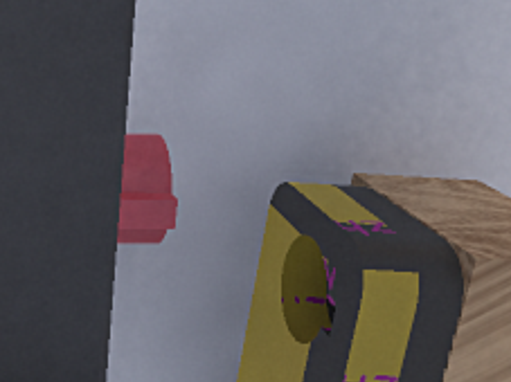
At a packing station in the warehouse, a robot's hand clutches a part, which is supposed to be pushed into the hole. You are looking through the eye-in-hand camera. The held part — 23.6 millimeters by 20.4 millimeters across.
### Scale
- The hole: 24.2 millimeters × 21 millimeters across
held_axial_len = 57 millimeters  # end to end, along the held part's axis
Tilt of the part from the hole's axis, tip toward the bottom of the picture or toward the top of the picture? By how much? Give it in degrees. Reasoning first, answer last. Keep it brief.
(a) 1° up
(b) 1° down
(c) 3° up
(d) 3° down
Tip at (156, 189)
10 mm back along its center line: (102, 188)
If it were straight, that would be at (102, 185)
The difference has a component of 2.6 px toward the bottom of the picture
At about 5.4 px/mm, that's 2.6 / 5.4 = 0.5 mm
Its rear end leans asin(0.5 / 10) = 3° that way, so its tip points toward the top of the picture
Answer: c

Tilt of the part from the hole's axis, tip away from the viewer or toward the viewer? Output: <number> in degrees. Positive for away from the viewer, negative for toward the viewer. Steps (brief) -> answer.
If it were straight, the part would be seen about 76° from end-on
It's seen about 75° from end-on
Its rear end leans 76 - 75 = 1° toward the viewer, so its tip points away from the viewer
Answer: 1

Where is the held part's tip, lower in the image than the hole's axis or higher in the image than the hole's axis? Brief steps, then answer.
Tip at (156, 189), hole at (302, 288)
Gap along the axis ≈ 31.3 mm
Pushed straight in, it lands at (326, 199)
Its miss has a component of 90.7 px toward the top of the picture
Scale that way ≈ 5.3 px/mm
Offset = 90.7 / 5.3 = 17.1 mm
Answer: Higher

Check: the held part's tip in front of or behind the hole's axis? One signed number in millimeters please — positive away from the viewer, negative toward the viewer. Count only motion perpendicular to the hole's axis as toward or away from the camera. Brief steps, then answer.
Tip at (156, 189), hole at (302, 288)
Gap along the axis ≈ 31.3 mm
Pushed straight in, it lands at (326, 199)
Its miss has a component of 20.5 px toward the viewer
Scale that way ≈ 2.34 px/mm
Offset = 20.5 / 2.34 = 8.8 mm
Answer: -8.8

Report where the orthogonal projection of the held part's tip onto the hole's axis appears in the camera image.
(140, 278)

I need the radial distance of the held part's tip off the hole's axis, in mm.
19.2 mm
